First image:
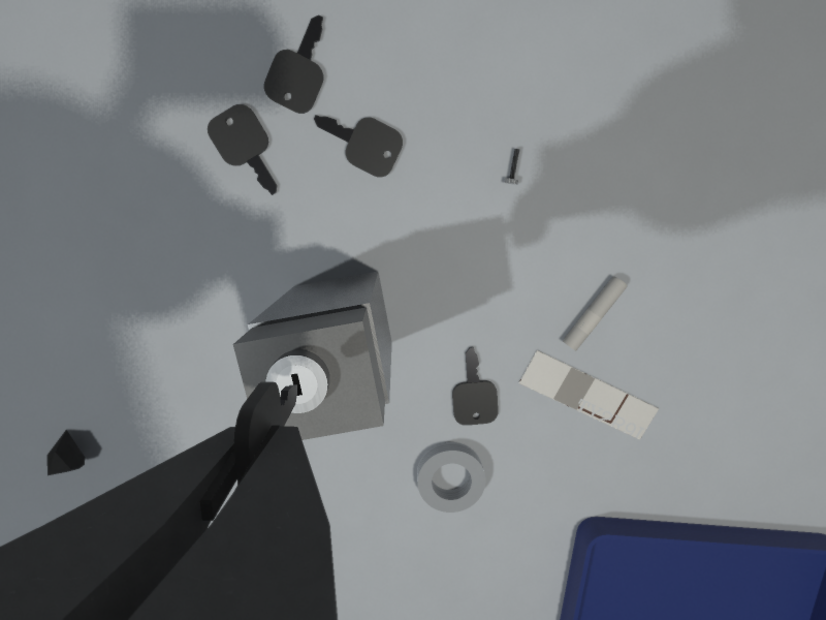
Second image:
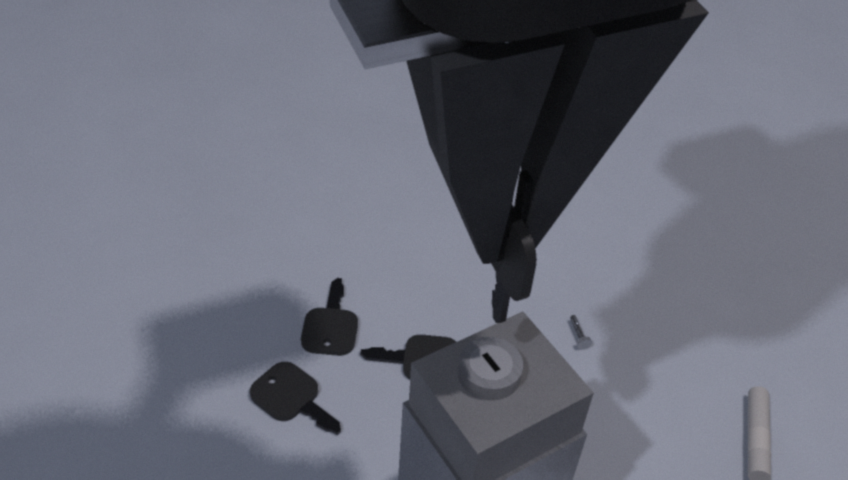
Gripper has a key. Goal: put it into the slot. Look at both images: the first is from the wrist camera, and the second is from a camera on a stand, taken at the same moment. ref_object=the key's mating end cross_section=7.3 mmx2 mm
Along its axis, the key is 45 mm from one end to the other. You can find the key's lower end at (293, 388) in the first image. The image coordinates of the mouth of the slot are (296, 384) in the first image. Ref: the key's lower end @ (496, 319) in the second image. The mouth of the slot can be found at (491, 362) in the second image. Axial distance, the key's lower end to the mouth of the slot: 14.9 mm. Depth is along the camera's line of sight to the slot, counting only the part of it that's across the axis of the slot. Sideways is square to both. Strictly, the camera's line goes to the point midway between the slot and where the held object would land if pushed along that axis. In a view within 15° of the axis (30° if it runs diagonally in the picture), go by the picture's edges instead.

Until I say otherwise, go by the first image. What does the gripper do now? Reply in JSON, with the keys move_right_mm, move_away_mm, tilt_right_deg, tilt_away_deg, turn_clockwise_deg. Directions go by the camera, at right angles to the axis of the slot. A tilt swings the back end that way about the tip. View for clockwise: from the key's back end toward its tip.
{"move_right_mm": 0.3, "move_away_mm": 5.0, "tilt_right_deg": 0, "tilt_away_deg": -3, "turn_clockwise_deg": -10}
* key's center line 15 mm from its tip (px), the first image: (281, 410)
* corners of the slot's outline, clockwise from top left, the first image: (290, 374), (297, 373), (302, 394), (295, 396)
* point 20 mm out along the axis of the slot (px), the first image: (283, 409)
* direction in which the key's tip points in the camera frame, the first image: [0.00, -0.25, 0.97]
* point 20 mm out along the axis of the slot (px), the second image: (498, 320)
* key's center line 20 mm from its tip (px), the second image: (503, 276)
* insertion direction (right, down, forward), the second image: [-0.05, 0.70, 0.72]
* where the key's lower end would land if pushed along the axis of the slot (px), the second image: (491, 349)
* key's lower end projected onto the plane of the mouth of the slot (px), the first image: (303, 371)
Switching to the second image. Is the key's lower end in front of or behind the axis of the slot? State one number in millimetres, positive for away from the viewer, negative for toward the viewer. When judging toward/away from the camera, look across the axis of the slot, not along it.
5
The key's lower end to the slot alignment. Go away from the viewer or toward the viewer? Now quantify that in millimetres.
5 mm toward
